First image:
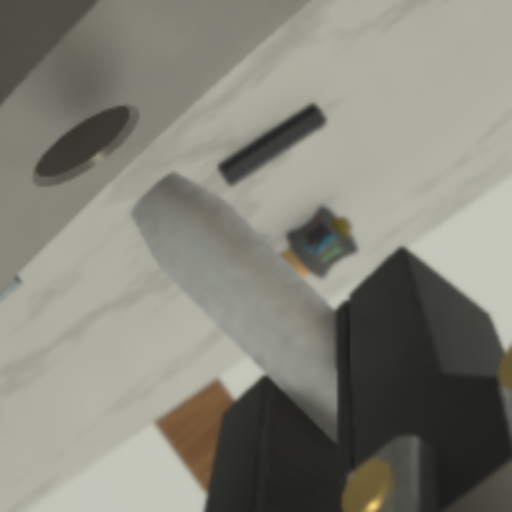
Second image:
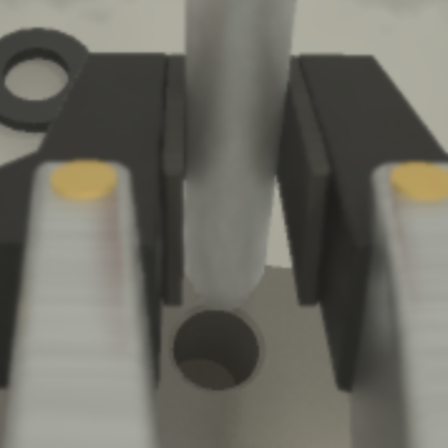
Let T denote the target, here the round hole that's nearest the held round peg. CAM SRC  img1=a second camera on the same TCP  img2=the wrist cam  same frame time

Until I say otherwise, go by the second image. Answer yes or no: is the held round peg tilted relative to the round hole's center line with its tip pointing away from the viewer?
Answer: no
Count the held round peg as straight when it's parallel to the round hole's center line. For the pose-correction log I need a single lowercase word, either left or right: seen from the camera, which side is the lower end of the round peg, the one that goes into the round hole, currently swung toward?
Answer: right
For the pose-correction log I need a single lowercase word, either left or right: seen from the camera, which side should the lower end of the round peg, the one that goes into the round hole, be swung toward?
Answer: left
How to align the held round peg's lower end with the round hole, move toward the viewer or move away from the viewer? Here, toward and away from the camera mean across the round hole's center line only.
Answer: toward
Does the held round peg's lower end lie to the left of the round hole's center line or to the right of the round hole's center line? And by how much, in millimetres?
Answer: left, 1.7 mm
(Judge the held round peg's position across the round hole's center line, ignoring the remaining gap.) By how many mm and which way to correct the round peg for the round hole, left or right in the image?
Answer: 1.7 mm right
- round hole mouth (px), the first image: (86, 146)
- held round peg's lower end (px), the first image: (153, 193)
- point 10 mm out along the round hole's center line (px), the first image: (140, 224)
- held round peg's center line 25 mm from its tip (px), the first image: (321, 362)
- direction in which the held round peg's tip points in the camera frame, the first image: [-0.70, -0.71, -0.09]
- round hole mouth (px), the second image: (217, 347)
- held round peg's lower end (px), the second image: (222, 289)
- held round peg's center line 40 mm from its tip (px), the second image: (237, 53)
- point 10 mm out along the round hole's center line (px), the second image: (227, 319)
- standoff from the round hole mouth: 7.0 mm
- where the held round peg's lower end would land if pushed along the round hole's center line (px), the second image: (215, 310)
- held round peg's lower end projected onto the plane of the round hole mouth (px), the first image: (117, 142)
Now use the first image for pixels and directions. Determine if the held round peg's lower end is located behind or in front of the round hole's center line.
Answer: behind
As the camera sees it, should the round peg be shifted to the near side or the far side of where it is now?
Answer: the near side
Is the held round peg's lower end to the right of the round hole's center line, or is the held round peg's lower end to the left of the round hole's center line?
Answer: right
